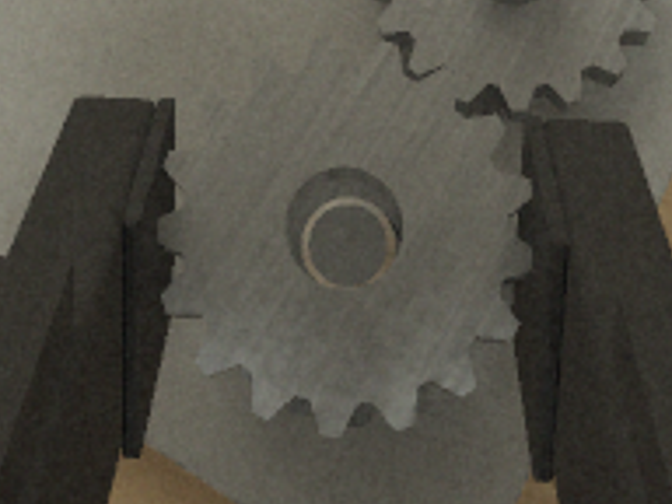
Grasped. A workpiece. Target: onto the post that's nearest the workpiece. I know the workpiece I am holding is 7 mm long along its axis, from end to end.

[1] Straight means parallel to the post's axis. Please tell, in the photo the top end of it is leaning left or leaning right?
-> right
